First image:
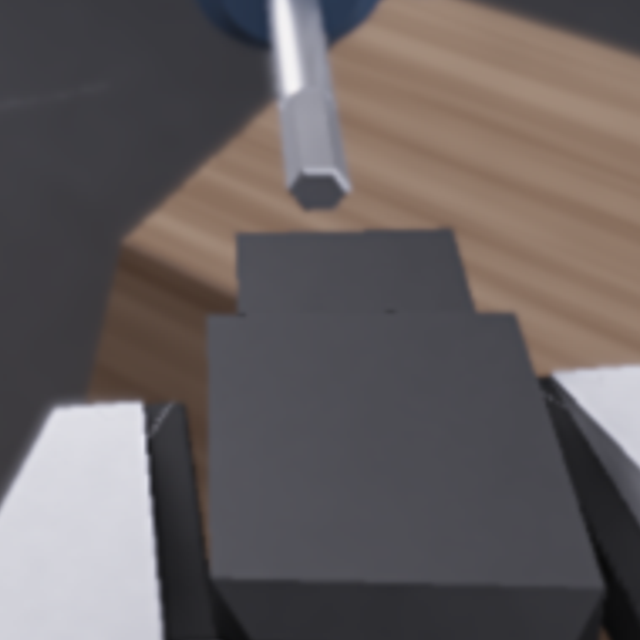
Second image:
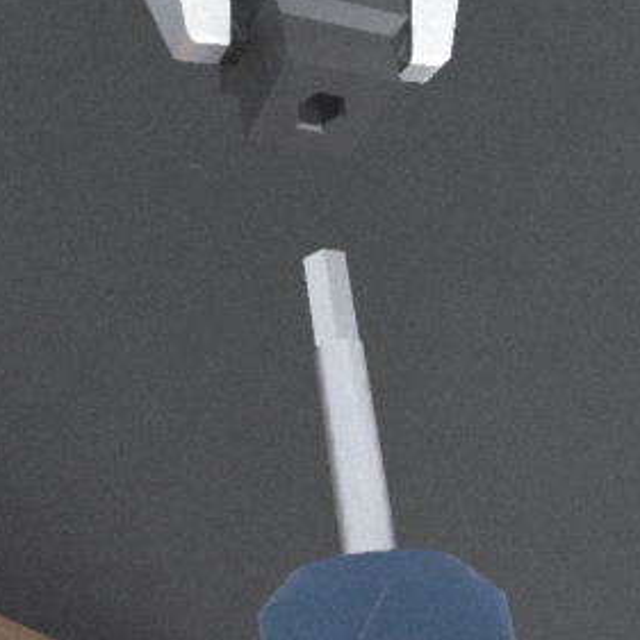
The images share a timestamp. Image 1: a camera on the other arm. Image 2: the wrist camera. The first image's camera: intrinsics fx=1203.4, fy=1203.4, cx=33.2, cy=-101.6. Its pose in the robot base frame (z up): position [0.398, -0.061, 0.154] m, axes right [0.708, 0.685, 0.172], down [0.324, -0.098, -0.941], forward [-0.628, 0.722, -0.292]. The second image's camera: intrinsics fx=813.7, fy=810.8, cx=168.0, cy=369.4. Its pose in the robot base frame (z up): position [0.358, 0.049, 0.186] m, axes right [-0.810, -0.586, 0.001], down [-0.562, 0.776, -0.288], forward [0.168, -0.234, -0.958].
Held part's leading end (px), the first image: [319, 192]
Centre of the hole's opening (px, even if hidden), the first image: [345, 306]
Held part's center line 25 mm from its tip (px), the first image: [294, 13]
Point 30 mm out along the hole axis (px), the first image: [304, 35]
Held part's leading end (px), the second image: [324, 259]
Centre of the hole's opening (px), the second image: [319, 112]
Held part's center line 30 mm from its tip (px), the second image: [371, 566]
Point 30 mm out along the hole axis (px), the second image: [364, 378]
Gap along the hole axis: 15.2 mm
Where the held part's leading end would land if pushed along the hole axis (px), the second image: [305, 139]
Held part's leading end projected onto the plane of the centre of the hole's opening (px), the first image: [342, 356]
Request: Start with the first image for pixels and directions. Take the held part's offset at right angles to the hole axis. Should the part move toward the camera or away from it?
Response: toward
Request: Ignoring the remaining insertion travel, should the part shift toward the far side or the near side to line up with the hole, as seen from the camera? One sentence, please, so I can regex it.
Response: It should shift toward the near side.
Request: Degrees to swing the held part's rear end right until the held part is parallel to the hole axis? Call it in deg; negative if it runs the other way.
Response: 0
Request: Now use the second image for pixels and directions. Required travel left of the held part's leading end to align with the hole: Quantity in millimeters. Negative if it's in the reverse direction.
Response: -1.8
